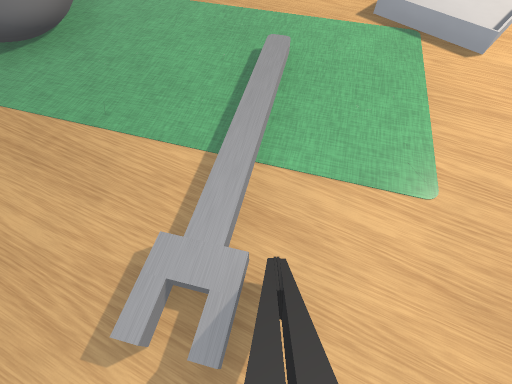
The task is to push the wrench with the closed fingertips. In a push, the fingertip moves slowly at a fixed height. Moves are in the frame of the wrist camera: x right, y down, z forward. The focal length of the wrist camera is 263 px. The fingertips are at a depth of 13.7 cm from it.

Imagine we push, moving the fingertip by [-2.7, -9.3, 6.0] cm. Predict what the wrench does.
It slides along with almost no turn.

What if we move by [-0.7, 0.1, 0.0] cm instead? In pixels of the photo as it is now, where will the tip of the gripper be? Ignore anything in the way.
[262, 271]
